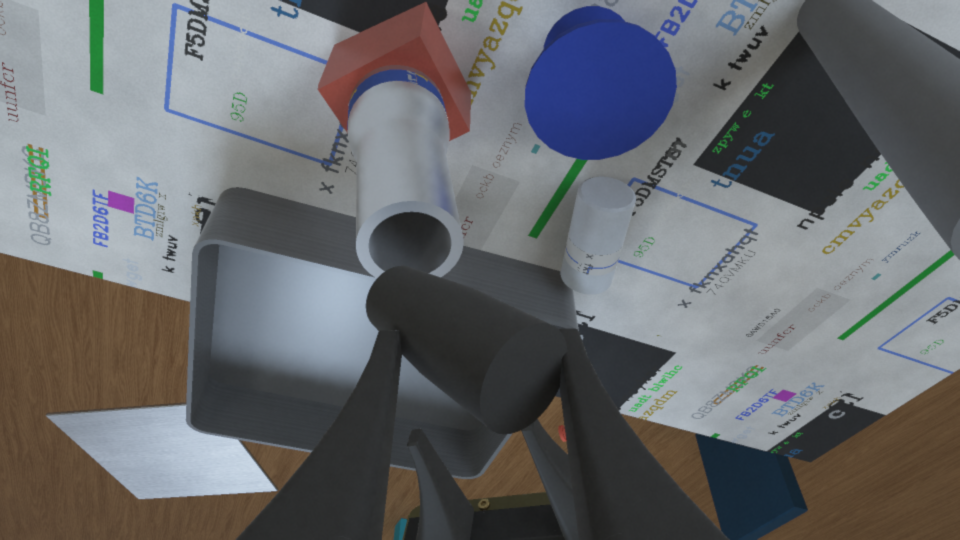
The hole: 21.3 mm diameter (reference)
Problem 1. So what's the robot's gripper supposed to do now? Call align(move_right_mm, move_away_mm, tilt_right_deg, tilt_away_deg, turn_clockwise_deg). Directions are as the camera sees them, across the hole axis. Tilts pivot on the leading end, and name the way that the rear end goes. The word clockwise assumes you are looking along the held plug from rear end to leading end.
align(4.5, 0.9, -32, 15, 0)
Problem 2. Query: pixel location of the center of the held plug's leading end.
[396, 298]
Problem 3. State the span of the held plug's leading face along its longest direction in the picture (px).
70
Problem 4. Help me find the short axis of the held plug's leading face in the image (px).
53
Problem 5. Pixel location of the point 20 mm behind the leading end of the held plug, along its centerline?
[448, 331]
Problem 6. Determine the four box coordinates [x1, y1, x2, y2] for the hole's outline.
[368, 212, 451, 277]
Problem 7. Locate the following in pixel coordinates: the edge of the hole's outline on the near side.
[408, 211]
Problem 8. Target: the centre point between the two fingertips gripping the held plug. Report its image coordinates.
[478, 339]
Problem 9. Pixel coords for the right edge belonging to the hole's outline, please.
[451, 242]
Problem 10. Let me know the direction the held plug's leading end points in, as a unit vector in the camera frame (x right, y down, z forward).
[-0.64, -0.31, 0.70]
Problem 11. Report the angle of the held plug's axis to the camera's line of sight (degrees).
40.1
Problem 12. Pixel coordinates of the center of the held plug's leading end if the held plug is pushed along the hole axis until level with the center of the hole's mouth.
[392, 244]
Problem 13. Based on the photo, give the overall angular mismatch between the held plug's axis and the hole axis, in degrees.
34.9
